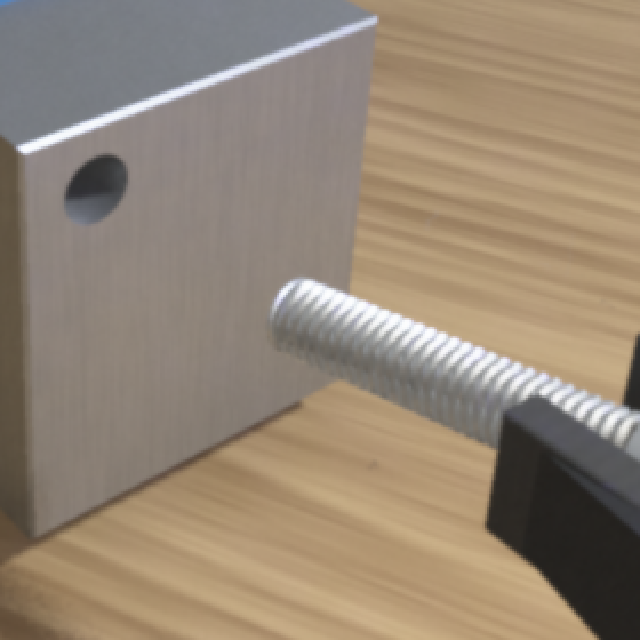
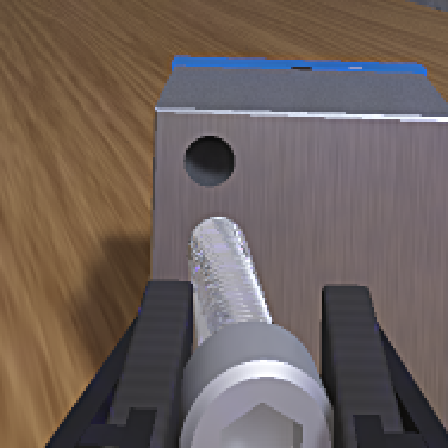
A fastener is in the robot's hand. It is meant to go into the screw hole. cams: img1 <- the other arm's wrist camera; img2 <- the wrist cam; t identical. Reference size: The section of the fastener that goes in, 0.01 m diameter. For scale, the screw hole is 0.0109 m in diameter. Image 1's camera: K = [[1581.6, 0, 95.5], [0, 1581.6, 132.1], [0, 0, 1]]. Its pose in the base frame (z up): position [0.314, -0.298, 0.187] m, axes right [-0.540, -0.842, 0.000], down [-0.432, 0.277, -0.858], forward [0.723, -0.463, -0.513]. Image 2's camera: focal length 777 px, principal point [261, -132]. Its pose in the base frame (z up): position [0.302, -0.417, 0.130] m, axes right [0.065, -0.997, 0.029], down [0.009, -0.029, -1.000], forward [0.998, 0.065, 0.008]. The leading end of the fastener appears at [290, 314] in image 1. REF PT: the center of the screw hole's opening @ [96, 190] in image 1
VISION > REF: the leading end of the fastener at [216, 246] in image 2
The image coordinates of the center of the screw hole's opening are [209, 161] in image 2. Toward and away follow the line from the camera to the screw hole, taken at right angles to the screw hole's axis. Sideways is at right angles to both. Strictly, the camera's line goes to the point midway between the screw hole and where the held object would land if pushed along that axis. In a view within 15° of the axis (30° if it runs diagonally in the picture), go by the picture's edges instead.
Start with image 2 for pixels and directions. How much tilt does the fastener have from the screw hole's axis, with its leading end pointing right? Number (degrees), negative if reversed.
-7
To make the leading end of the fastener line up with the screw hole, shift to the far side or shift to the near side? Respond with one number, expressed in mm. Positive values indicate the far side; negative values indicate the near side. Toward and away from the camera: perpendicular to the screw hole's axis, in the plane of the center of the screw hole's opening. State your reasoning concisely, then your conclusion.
Image 2: leading end at [216, 246], screw hole at [209, 161]
Image 1: leading end at [290, 314], screw hole at [96, 190]
Let g be the gap along the axis, d the offset away from image 2's camera, and s the offset to the right in image 2
s ≈ 3.9 mm
In image 2 it looks 12.9 mm out along the axis: 0.35 g + 0.94 d - 0.03 s = 12.9
In image 1 it looks 28.4 mm out along the axis: 0.73 g + 0.44 d + 0.52 s = 28.4
Solving: g = 35.8 mm, d = 0.5 mm
Answer: -0.5
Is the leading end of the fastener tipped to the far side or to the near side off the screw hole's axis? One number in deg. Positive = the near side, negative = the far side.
-9
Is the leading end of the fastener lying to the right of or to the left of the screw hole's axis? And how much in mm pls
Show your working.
Leading end at [216, 246], screw hole at [209, 161]
Gap along the axis ≈ 35.6 mm
Pushed straight in, it lands at [227, 166]
Its miss has a component of 18.2 px right
Scale that way ≈ 4.68 px/mm
Offset = 18.2 / 4.68 = 3.9 mm
Answer: right, 3.9 mm
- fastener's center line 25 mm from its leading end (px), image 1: [461, 387]
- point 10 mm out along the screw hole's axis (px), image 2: [205, 179]
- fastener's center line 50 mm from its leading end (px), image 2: [251, 408]
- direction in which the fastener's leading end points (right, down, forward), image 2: [-0.13, 0.14, 0.98]
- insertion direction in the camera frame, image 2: [0.01, 0.01, 1.00]
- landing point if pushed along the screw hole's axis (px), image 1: [118, 187]
